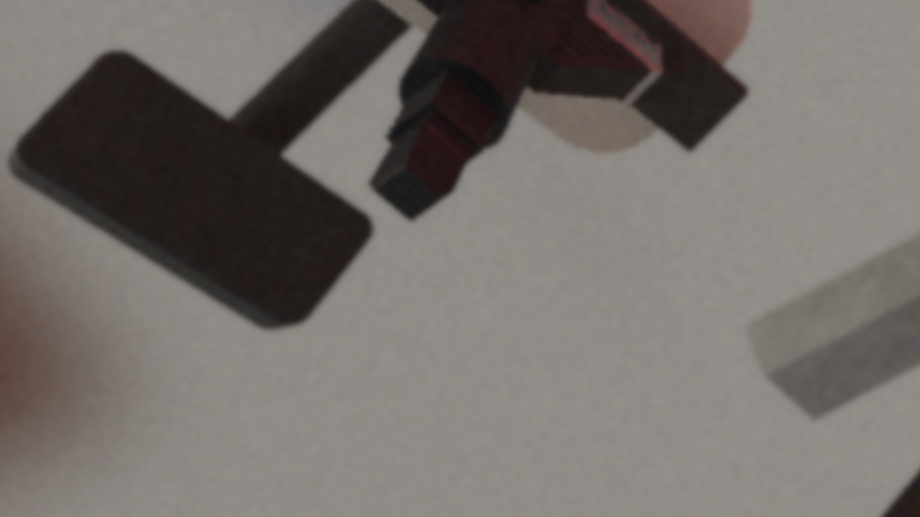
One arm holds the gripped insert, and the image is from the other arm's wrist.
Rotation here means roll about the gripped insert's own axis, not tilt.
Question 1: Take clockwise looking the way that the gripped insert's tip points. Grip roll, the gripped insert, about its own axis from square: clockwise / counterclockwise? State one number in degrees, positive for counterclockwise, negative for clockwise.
7
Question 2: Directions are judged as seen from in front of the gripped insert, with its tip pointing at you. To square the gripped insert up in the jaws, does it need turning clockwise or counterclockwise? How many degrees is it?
7° counterclockwise
